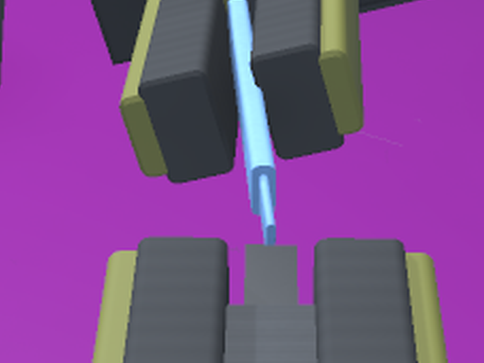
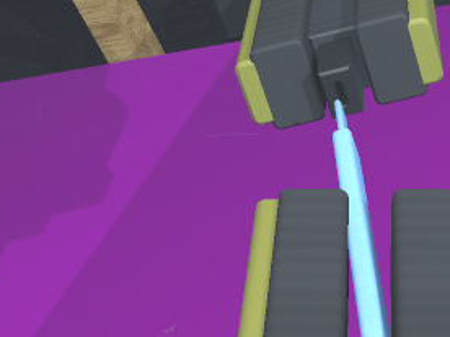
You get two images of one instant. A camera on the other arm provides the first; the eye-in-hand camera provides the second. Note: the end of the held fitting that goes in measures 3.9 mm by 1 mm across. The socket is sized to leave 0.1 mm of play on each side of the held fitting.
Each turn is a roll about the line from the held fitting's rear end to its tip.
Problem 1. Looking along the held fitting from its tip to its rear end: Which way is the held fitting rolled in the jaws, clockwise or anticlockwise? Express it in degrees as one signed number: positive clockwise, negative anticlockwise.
15.6

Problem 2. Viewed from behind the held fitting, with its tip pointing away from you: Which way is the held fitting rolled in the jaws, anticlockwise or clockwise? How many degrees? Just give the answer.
15.6° anticlockwise

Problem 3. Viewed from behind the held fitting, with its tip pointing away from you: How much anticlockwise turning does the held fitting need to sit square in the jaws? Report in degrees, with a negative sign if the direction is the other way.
-15.6
